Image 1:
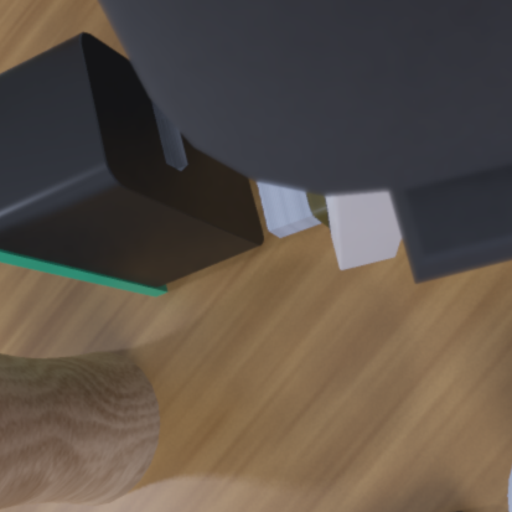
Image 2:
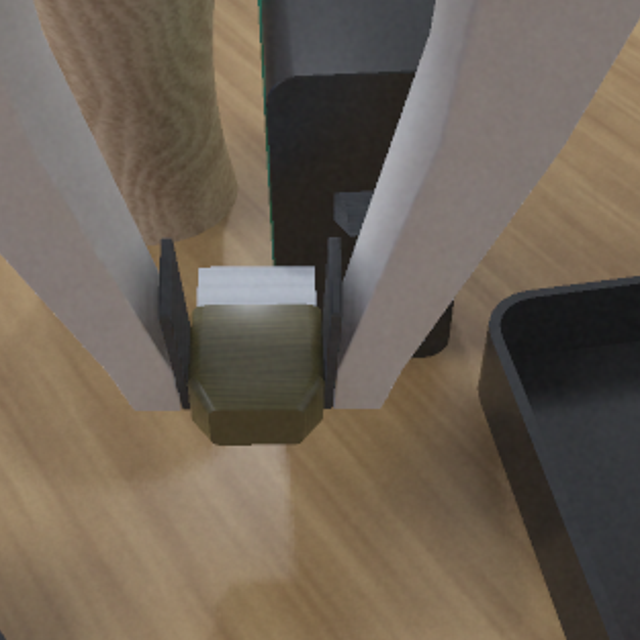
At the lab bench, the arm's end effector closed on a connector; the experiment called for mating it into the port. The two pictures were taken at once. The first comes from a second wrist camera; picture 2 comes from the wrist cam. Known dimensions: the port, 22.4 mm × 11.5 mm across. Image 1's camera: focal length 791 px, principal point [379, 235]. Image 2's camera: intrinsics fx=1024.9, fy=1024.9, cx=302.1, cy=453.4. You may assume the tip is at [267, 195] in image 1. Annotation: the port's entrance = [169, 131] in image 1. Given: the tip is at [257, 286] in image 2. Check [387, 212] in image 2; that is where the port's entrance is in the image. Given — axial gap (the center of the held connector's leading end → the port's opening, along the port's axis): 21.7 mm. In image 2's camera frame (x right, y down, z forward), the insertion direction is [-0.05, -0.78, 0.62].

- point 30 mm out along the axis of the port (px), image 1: [270, 85]
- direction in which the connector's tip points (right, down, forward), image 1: [-0.93, 0.32, 0.19]
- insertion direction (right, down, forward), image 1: [-0.91, 0.36, 0.22]
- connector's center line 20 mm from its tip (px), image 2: [257, 364]
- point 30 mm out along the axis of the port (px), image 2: [402, 311]
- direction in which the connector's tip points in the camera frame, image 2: [-0.02, -0.81, 0.58]
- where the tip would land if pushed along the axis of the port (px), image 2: [255, 216]
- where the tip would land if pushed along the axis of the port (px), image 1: [191, 227]
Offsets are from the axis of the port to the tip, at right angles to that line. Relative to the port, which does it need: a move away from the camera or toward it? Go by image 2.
away
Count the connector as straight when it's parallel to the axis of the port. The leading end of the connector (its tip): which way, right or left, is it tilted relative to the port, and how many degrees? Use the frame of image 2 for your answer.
Right, 2°
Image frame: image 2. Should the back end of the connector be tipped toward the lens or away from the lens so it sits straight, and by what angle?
Toward the lens, 3°
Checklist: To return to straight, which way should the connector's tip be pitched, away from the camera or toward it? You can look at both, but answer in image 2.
The tip should be pitched 3° away from the camera.
